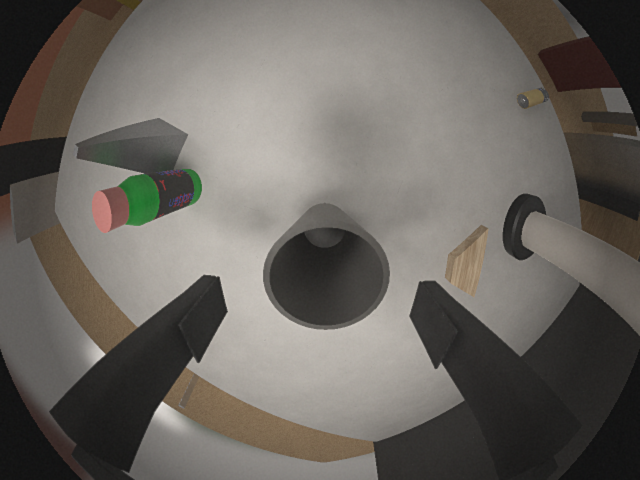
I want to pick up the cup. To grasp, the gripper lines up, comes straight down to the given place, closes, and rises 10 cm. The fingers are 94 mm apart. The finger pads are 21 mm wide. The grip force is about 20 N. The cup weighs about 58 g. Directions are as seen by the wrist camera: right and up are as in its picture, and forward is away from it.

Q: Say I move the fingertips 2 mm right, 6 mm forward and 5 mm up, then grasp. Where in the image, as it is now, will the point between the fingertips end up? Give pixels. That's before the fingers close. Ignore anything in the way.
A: (323, 288)

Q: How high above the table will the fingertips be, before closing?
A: 106 mm

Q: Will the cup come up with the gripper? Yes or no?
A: No

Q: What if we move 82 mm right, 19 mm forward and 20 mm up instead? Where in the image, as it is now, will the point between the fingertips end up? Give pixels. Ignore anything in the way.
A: (450, 252)

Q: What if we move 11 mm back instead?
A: (318, 308)
